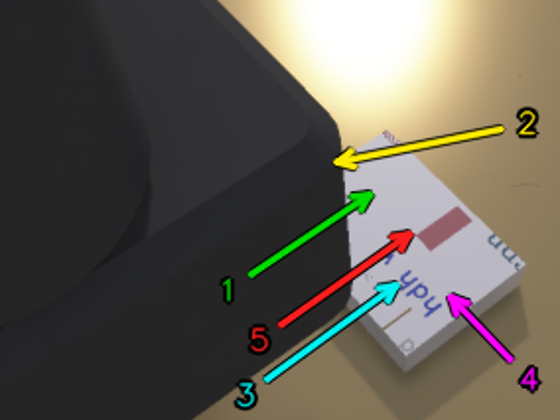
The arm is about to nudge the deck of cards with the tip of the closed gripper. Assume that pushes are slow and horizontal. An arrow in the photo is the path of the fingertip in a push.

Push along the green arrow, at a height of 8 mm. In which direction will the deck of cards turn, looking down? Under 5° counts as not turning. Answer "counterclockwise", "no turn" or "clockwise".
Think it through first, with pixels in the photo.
The push goes from (251, 274) to (369, 194).
In the photo, it goes mostly right.
The center of mass is at (395, 244).
The push's line passes above the center of mass.
Pushing right, above the center of mass, turns it clockwise.
Answer: clockwise
